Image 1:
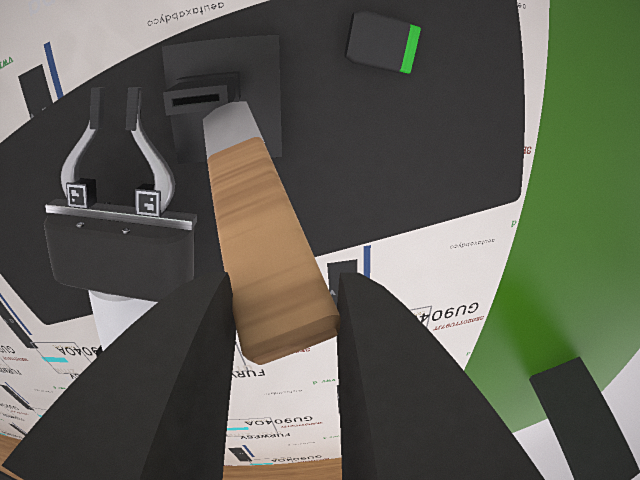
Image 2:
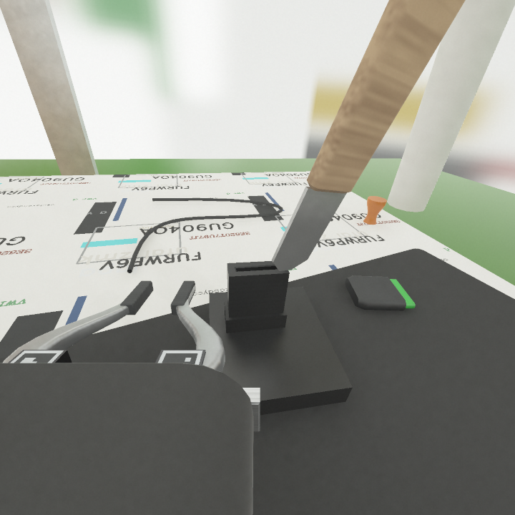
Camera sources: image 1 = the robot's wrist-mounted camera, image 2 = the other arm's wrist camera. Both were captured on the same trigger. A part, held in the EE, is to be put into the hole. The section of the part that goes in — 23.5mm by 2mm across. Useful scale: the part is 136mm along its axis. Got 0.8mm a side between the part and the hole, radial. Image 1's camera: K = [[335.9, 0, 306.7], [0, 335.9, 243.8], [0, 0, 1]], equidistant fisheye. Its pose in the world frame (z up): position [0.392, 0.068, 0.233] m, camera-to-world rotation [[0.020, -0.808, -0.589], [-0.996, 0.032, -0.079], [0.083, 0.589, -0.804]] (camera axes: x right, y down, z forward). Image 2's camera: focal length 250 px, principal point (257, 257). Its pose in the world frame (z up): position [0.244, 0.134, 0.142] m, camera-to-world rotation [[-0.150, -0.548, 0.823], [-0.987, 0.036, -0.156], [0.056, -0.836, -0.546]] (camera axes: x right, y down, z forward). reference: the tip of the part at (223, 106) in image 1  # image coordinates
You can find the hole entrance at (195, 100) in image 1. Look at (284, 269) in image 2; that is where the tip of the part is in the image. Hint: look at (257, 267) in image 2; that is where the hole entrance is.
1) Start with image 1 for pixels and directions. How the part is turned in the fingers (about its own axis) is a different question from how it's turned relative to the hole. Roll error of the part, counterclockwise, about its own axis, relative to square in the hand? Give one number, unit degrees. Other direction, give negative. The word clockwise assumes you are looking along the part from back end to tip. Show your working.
Across its tip, its midline runs from (216, 109) to (231, 103)
Square in the fingers, that would run from (215, 107) to (231, 104)
So it's rolled about 14° counterclockwise
So: 14
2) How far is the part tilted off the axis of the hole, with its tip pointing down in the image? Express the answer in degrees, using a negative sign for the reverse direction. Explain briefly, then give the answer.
Tip at (223, 106)
50 mm back along its center line: (235, 150)
If it were straight, that would be at (204, 134)
The difference has a component of 19.9 px down in the image
At about 2.42 px/mm, that's 19.9 / 2.42 = 8.2 mm
Its back end leans asin(8.2 / 50) = 9° that way, so its tip points up in the image
So: -9
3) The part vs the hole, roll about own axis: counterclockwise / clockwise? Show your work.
Across its tip, its midline runs from (216, 109) to (231, 103)
Matched to the hole, that would run from (215, 107) to (231, 105)
So it's rolled about 16° counterclockwise
So: counterclockwise
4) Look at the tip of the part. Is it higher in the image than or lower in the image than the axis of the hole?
lower
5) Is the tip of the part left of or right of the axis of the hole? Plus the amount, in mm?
right, 14.9 mm
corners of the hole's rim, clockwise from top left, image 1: (172, 99), (218, 94), (219, 101), (173, 106)
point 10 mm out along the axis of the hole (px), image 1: (190, 104)
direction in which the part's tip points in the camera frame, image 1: [-0.30, -0.69, 0.66]
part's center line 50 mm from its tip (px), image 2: (326, 192)
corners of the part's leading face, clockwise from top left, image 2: (278, 269), (290, 268), (291, 269), (279, 271)
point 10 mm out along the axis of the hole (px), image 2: (258, 253)
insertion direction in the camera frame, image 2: [-0.06, 0.84, 0.55]
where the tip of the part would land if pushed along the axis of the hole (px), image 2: (284, 271)
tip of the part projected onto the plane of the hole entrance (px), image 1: (223, 105)
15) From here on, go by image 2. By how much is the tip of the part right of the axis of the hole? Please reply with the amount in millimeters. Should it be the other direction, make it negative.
15.5
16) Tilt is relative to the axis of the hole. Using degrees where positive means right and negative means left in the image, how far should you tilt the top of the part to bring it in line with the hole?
-15°
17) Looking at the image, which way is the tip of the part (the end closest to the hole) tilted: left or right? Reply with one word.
left
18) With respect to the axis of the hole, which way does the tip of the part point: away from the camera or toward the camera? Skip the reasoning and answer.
away
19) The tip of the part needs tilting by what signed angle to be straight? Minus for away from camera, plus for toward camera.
+6°
